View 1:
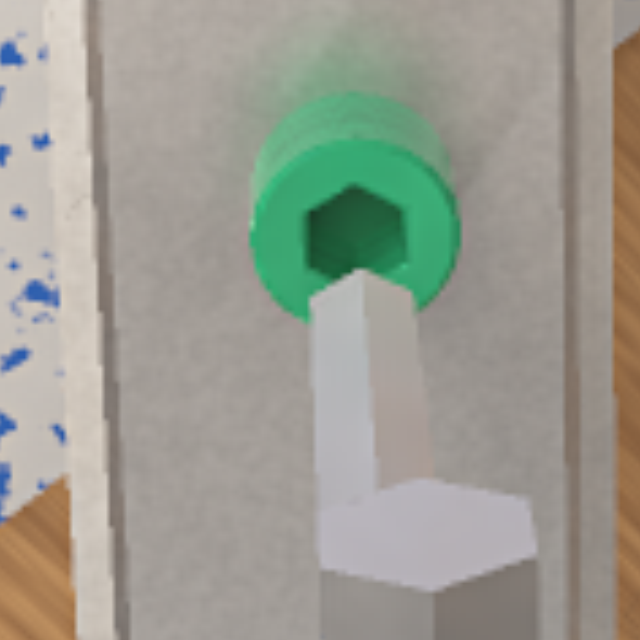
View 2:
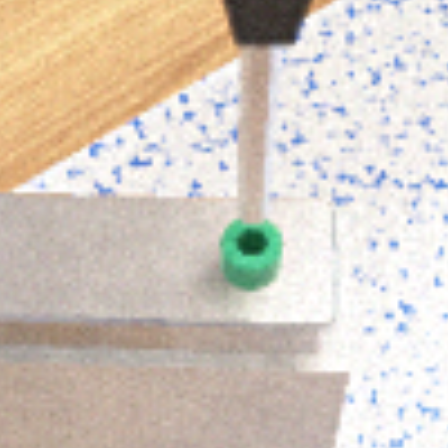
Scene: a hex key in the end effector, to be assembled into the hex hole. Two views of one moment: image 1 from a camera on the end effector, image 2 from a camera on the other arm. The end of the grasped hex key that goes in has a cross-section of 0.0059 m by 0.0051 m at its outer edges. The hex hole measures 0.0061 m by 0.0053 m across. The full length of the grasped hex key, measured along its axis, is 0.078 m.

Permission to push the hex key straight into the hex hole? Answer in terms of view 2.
Yes. It's lined up and straight, so push it straight in.
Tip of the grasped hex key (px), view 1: (362,319)
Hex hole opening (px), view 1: (356,239)
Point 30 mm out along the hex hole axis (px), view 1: (372,490)
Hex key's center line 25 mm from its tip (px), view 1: (379,552)
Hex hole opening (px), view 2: (252,242)
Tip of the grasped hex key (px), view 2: (253,211)
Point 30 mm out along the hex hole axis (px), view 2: (256,150)
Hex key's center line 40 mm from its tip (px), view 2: (259,75)
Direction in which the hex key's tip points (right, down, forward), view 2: [-0.01, 0.55, 0.84]
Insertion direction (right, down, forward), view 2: [-0.01, 0.55, 0.84]
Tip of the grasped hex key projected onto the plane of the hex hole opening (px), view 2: (251,242)
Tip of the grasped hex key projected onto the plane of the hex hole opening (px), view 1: (357,240)
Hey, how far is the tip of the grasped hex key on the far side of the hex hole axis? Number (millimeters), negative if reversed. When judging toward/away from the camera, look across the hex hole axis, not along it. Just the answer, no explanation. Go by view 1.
0.1
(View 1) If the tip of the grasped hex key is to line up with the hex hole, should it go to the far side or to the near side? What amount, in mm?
Near side, 0.1 mm
